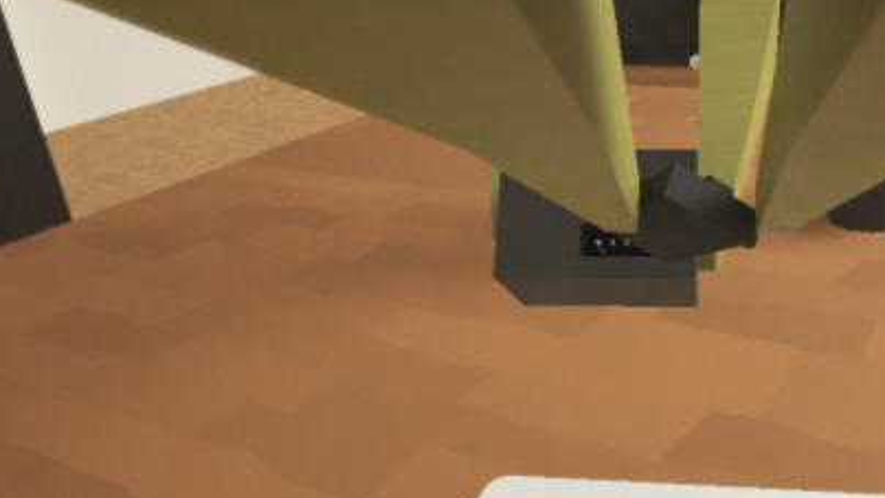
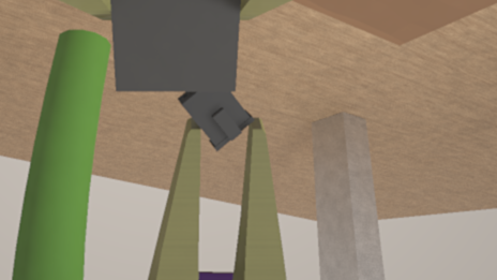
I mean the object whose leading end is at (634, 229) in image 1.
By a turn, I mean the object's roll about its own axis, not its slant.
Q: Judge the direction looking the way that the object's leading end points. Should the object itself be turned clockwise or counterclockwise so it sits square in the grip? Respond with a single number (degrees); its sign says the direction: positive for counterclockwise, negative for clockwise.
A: 20
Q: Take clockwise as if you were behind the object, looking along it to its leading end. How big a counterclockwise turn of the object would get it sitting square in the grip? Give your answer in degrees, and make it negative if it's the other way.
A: 20
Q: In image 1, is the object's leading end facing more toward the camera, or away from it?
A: away
